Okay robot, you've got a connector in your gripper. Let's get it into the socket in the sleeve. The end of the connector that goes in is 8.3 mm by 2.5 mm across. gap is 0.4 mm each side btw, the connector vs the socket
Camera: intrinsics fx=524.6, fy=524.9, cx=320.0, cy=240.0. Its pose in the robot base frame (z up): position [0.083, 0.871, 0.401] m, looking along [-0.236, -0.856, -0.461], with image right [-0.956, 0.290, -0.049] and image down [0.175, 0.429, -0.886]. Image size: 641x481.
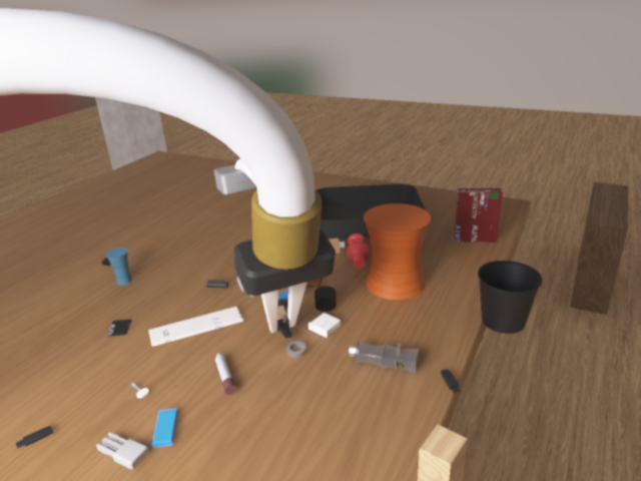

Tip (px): (279, 321)
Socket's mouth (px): (280, 320)
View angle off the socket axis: 37°
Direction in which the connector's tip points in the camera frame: [-0.41, -0.42, 0.81]
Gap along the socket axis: 5.8 mm
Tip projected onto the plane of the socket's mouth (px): (278, 318)
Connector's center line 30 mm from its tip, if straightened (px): (284, 335)
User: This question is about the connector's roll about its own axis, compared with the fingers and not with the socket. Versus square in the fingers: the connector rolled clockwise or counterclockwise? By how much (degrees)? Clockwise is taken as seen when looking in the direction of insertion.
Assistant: Hard to tell from this view: probably between 30° clockwise and 14° counterclockwise. I'd look again from closer, or from another side.
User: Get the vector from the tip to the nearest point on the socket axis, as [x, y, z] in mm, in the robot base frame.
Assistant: [-2.1, 0.0, -2.7]
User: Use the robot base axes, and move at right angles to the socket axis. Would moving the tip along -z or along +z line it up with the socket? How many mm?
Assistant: -z, 2.7 mm
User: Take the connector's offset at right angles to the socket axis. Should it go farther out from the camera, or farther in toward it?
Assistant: Farther out from the camera, 3.1 mm.
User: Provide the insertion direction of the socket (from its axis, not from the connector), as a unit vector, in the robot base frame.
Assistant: [0.00, -1.00, 0.00]
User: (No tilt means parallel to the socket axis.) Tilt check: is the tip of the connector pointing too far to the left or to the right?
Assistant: left
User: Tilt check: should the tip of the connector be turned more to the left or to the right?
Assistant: right
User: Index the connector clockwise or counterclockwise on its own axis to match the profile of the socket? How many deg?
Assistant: Can't tell exactly from this view: somewhere between 9° clockwise and 36° counterclockwise. A closer look or another angle would help.
